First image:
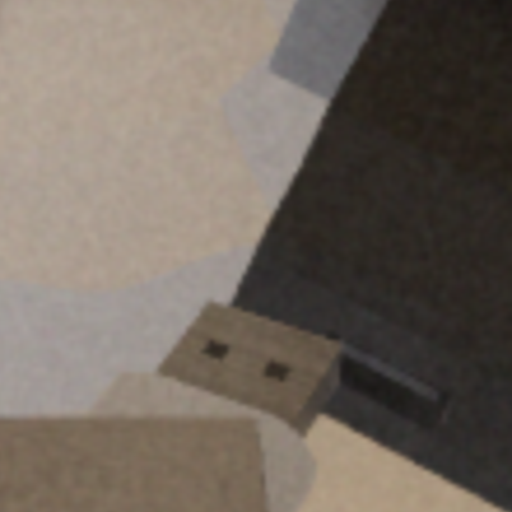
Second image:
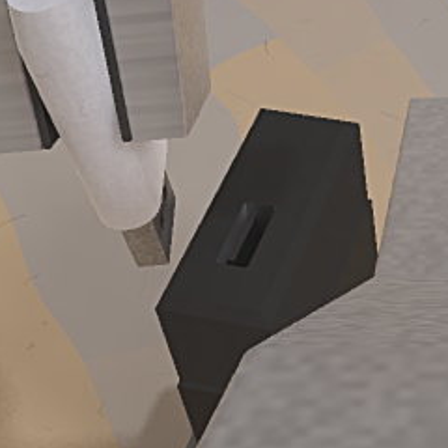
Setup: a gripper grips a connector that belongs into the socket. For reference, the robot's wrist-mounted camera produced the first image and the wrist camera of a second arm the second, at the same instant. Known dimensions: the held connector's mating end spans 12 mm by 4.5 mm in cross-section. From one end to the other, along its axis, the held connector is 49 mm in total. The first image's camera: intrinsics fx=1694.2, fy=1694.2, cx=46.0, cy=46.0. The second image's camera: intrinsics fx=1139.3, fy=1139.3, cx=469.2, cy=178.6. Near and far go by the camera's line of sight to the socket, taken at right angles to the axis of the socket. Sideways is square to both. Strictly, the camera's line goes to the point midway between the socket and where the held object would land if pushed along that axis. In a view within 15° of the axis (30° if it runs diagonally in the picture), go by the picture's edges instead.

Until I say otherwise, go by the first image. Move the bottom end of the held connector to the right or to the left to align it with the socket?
Right

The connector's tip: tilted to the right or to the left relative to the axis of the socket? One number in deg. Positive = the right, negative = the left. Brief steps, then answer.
Tip at [273, 340]
10 mm back along its center line: [222, 414]
If it were straight, that would be at [232, 420]
The difference has a component of 11.4 px to the left
At about 12.89 px/mm, that's 11.4 / 12.89 = 0.9 mm
Its back end leans asin(0.9 / 10) = 5° that way, so its tip points to the right
So: 5

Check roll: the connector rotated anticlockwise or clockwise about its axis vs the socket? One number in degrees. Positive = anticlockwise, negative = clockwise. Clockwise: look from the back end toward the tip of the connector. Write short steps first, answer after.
Across its tip, its midline runs from [208, 318] to [341, 363]
Matched to the socket, that would run from [211, 302] to [337, 379]
So it's rolled about 18° anticlockwise
So: 18

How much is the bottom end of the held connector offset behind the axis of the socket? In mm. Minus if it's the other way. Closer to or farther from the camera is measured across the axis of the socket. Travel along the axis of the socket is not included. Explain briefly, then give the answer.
The first image: tip at [273, 340], socket at [381, 382]
The second image: tip at [157, 232], socket at [246, 234]
Let g be the gap along the axis, d the offset away from the first image's camera, and s the offset to the right in the first image
s ≈ -9.7 mm
In the first image it looks 0.5 mm out along the axis: 0.7 g + 0.71 d + 0.03 s = 0.5
In the second image it looks 3.2 mm out along the axis: 0.68 g - 0.35 d + 0.65 s = 3.2
Solving: g = 9.7 mm, d = -8.4 mm
So: -8.4
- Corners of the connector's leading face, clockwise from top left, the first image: [208, 297], [343, 342], [340, 384], [208, 338]
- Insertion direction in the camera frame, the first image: [0.43, -0.50, 0.75]
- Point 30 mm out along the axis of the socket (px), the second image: [211, 86]
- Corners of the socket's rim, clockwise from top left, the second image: [245, 201], [276, 206], [247, 268], [214, 262]
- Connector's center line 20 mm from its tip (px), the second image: [118, 139]
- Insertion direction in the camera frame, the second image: [0.01, 0.69, 0.72]
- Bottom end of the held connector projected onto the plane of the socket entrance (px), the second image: [171, 275]
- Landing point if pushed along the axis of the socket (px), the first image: [309, 270]
